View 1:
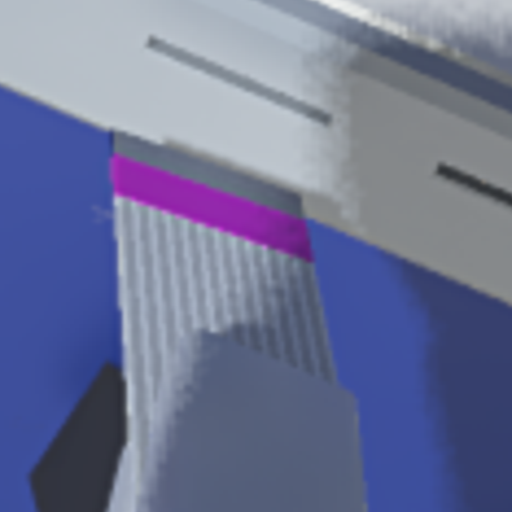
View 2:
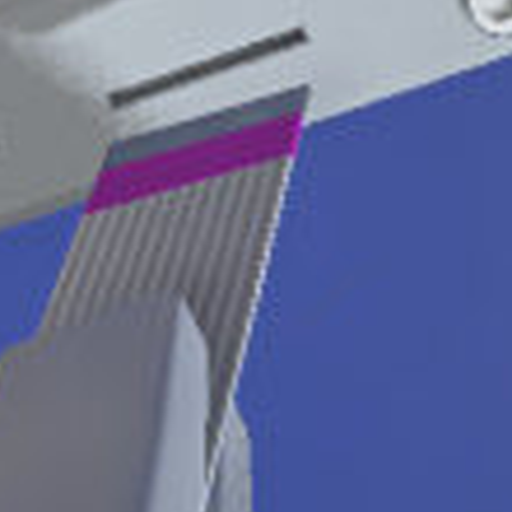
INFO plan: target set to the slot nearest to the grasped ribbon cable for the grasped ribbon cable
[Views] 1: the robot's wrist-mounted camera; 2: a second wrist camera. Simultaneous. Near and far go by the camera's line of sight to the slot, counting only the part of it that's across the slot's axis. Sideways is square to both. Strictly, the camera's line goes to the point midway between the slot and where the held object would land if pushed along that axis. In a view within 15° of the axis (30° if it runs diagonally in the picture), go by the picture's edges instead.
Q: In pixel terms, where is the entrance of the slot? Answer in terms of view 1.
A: (240, 83)
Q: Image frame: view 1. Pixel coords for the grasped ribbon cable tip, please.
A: (205, 164)
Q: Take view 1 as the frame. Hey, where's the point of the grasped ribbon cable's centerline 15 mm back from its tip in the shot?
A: (220, 268)
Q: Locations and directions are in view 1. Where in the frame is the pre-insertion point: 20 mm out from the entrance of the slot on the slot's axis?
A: (211, 237)
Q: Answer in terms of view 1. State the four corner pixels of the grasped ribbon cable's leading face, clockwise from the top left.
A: (113, 127), (299, 193), (296, 199), (110, 134)
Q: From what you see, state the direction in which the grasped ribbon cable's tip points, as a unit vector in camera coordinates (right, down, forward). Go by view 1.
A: [-0.11, -0.37, 0.92]
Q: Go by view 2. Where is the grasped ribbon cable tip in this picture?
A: (209, 117)
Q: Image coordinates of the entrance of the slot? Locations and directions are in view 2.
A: (205, 68)
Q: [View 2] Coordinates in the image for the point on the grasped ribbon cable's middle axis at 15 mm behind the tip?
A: (173, 227)
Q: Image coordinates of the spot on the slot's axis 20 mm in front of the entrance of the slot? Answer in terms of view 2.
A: (169, 144)
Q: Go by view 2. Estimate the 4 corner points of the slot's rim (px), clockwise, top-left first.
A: (105, 95), (301, 26), (307, 40), (111, 109)
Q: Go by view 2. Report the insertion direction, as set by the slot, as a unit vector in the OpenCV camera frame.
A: [0.13, -0.15, 0.98]
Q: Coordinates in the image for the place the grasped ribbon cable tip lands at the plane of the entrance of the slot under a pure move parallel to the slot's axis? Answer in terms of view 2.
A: (229, 70)
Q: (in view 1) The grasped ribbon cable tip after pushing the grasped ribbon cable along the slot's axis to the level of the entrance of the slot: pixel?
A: (224, 68)
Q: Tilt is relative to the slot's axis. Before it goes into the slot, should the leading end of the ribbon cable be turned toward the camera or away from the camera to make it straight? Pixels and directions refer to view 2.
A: away
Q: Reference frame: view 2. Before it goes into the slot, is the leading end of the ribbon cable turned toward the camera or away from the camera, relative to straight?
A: toward
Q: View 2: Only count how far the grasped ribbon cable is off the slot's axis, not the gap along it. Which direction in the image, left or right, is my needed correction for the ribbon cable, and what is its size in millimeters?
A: Left, 1.8 mm
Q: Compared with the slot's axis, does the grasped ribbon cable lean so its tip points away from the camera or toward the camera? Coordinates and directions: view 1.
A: away
